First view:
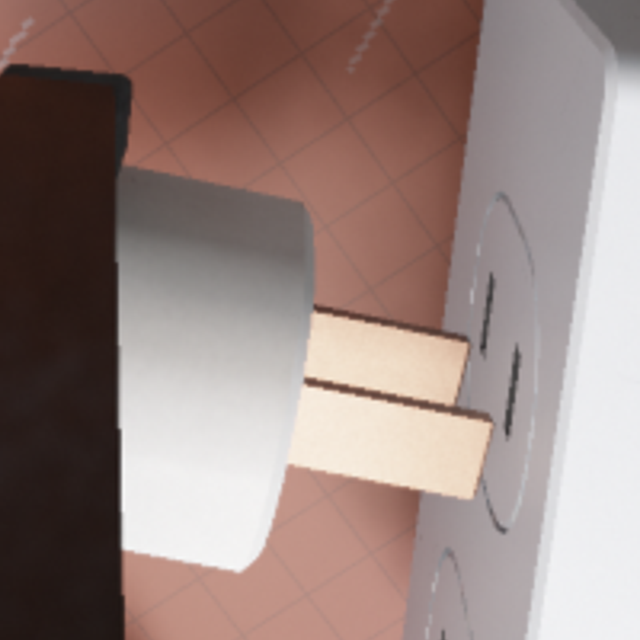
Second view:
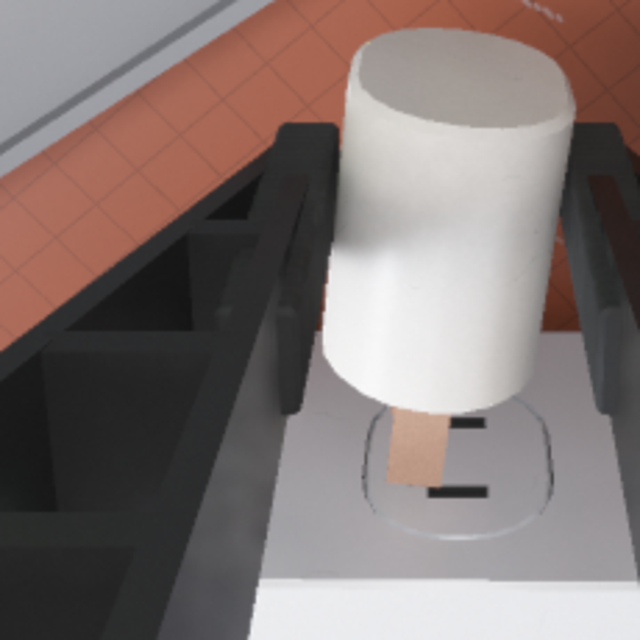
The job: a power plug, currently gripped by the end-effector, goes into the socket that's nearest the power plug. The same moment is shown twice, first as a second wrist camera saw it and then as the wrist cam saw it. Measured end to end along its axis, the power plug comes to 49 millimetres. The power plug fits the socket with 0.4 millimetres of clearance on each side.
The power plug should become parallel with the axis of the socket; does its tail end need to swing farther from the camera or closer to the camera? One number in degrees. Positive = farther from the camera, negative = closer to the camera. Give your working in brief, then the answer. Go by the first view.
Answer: If it were straight, the power plug would be seen about 80° from end-on
It's seen about 77° from end-on
Its tail end leans 80 - 77 = 3° closer to the camera, so its tip points farther from the camera
=> +3
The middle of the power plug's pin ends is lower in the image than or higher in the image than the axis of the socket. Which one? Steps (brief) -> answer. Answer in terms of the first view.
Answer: Tip at [473, 413], socket at [499, 351]
Gap along the axis ≈ 1.5 mm
Pushed straight in, it lands at [491, 415]
Its miss has a component of 63.9 px down in the image
Scale that way ≈ 13.21 px/mm
Offset = 63.9 / 13.21 = 4.8 mm
=> Lower
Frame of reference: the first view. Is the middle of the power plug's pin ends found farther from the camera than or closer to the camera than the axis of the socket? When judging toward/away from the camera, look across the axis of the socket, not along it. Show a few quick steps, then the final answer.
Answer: The first view: tip at [473, 413], socket at [499, 351]
The second view: tip at [414, 447], socket at [458, 455]
Let g be the gap along the axis, d the offset away from the first view's camera, and s the offset downward in the first view
s ≈ 4.8 mm
In the first view it looks 1.8 mm out along the axis: 0.98 g + 0.2 d = 1.8
In the second view it looks -5.3 mm across the axis (right is positive): -0.46 d - 0.89 s = -5.3
Solving: g = 1.4 mm, d = 2.2 mm
=> Farther
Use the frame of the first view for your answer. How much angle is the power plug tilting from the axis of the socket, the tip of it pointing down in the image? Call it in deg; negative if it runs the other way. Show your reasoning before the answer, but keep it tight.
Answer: Tip at [473, 413]
20 mm back along its center line: [230, 364]
If it were straight, that would be at [225, 392]
The difference has a component of 28.3 px up in the image
At about 13.38 px/mm, that's 28.3 / 13.38 = 2.1 mm
Its tail end leans asin(2.1 / 20) = 6° that way, so its tip points down in the image
=> +6
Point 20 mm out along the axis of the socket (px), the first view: [250, 330]
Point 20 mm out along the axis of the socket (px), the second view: [458, 310]
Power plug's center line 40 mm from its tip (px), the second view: [453, 144]
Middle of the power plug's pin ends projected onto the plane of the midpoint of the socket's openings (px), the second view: [414, 457]
